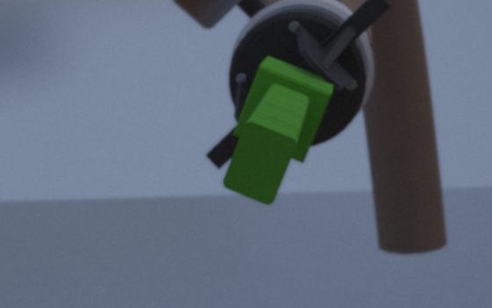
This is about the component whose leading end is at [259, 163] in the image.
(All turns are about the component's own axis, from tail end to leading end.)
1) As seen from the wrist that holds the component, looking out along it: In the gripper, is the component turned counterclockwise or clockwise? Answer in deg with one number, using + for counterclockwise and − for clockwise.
-24
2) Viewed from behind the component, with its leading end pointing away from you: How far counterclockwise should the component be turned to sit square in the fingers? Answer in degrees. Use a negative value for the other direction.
24
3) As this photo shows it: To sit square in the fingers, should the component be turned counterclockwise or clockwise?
clockwise
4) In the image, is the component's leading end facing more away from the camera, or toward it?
toward
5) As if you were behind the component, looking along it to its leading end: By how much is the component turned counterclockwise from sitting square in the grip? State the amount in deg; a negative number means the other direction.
-24
